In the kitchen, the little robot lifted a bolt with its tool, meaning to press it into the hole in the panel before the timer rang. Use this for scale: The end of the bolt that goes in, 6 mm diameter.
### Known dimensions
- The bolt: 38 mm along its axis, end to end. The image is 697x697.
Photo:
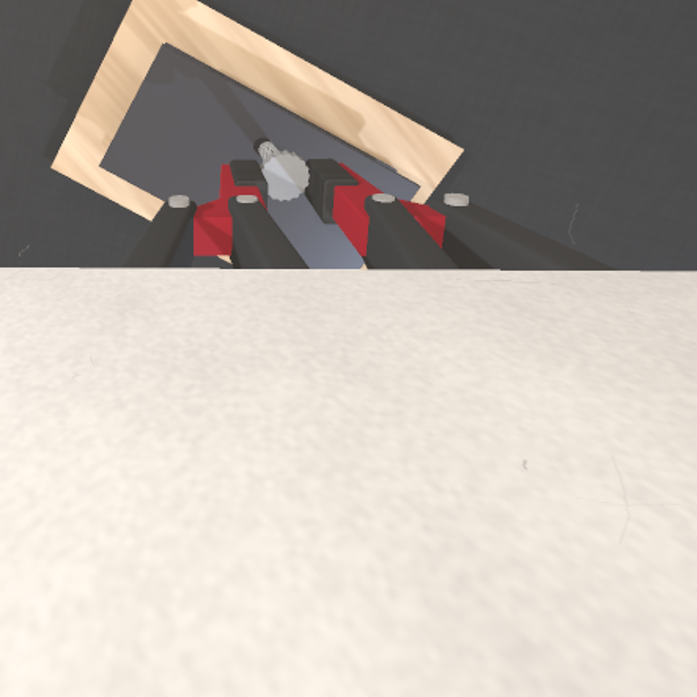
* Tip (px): x=266, y=149
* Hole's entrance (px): x=262, y=146
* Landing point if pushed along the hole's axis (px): x=266, y=148

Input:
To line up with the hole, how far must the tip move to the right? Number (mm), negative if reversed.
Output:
-1.3

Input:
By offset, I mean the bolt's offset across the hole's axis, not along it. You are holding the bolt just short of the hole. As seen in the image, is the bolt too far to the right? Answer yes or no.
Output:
Yes

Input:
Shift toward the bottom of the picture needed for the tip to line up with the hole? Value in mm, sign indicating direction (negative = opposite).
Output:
-0.6

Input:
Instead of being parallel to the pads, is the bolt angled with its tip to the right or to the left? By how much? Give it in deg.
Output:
0°

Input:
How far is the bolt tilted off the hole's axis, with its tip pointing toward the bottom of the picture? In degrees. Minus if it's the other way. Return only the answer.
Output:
0
